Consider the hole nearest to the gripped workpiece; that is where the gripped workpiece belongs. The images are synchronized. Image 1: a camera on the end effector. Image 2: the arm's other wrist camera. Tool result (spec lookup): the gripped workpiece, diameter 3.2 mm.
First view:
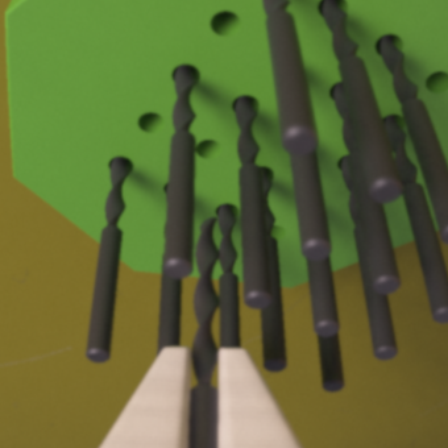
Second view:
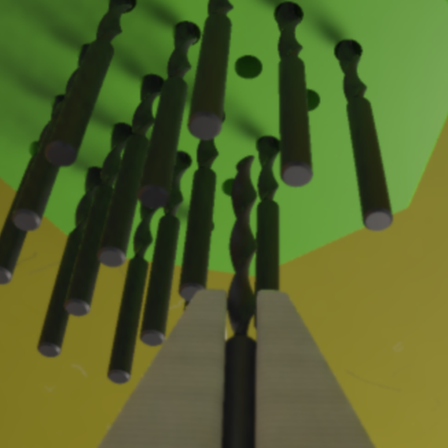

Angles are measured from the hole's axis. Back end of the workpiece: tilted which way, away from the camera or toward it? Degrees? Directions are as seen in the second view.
Away from the camera, 5°
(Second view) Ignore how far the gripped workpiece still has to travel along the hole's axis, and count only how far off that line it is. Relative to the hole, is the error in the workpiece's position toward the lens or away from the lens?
Away from the lens
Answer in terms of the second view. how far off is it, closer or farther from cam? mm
farther, 3 mm
